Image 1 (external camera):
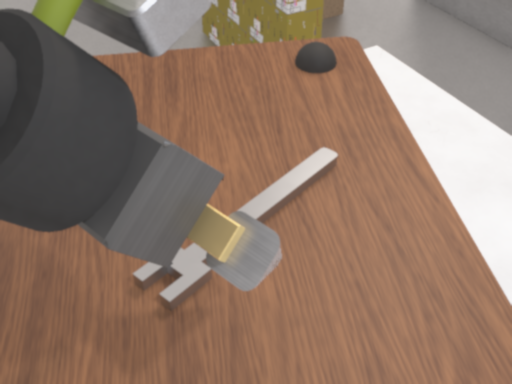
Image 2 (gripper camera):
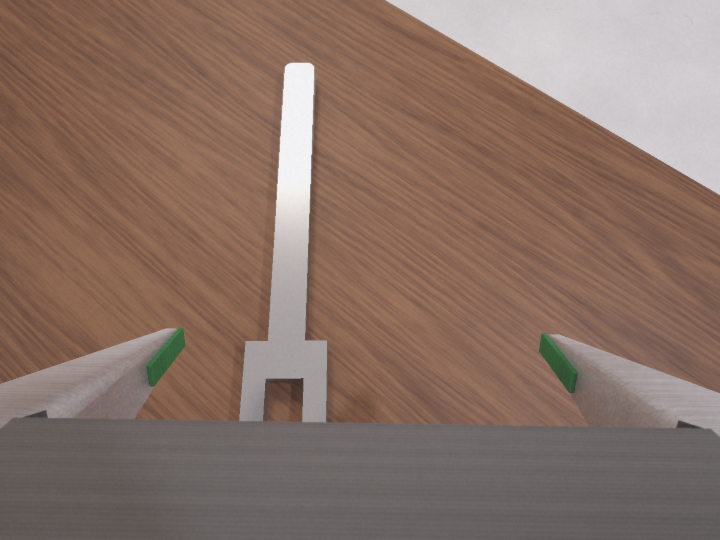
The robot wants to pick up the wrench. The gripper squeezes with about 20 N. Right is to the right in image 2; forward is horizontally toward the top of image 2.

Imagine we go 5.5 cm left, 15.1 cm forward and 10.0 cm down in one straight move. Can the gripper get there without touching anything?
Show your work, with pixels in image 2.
Path of the gripper's tip: (361, 339) to (270, 131)
Height above the table: 7.9 cm to -2.1 cm
After 14.6 cm, a finger hits the table at (379, 163).
Answer: No.
